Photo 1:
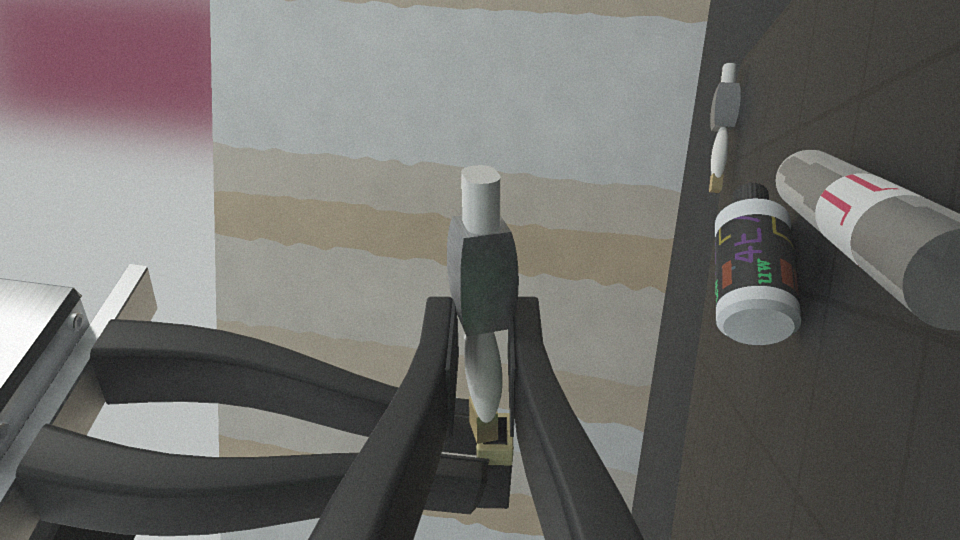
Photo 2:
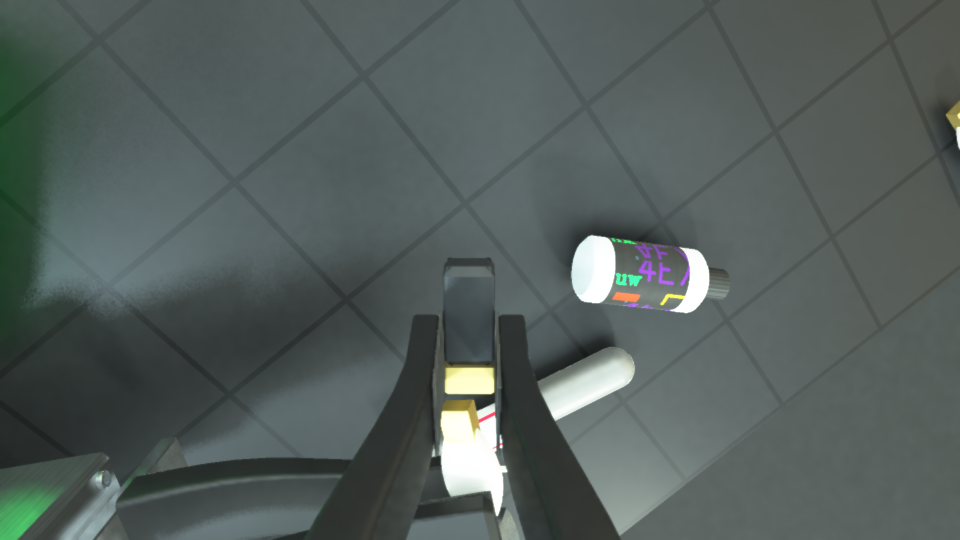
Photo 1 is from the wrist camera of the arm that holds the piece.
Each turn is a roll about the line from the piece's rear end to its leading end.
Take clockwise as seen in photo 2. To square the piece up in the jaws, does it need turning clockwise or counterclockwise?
counterclockwise
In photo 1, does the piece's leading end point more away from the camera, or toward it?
away
